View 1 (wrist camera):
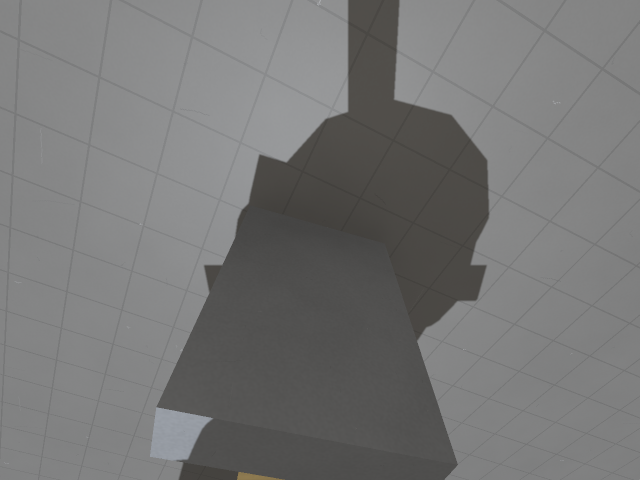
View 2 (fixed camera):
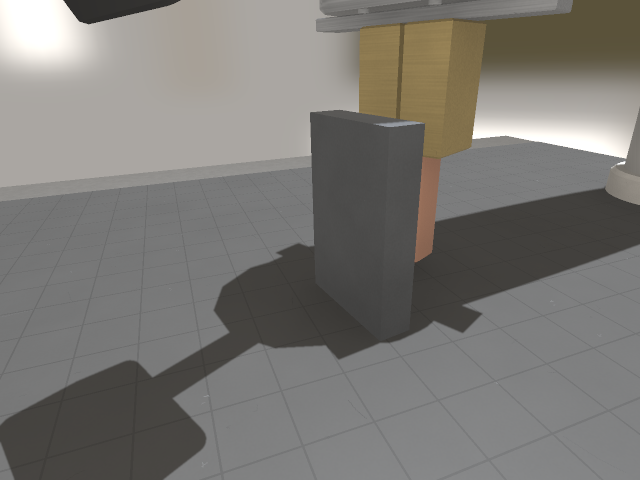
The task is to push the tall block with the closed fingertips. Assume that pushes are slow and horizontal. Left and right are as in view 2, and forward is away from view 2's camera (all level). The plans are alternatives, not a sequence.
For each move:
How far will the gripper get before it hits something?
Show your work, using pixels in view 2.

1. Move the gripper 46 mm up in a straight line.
Path of the gripper's tip: (406, 254) to (411, 172)
Height above the table: 9 mm to 54 mm
Nothing is in the way.
Answer: All the way

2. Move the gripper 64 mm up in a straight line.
Path of the gripper's tip: (406, 254) to (414, 134)
Height above the table: 9 mm to 73 mm
Nothing is in the way.
Answer: All the way
